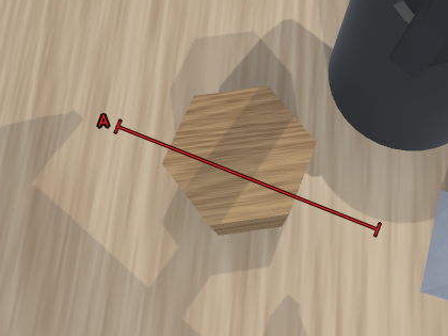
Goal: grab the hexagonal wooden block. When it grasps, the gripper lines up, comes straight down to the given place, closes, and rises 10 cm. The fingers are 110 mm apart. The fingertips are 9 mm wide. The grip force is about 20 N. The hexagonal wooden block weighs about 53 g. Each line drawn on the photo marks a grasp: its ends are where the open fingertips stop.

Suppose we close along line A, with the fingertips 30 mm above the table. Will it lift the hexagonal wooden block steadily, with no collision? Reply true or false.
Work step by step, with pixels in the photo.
Open fingertips: (117, 126) and (377, 229)
Way in: clear.
The fingers overlap it by 10 mm from their tips.
Width at the pads: 50 mm
Once gripped, the pads press on it head-on.
Weight: about 53 g
Center of mass: (241, 166), 6 mm horizontally from the middle of where it's gripped
The pads can hold that.
Answer: true
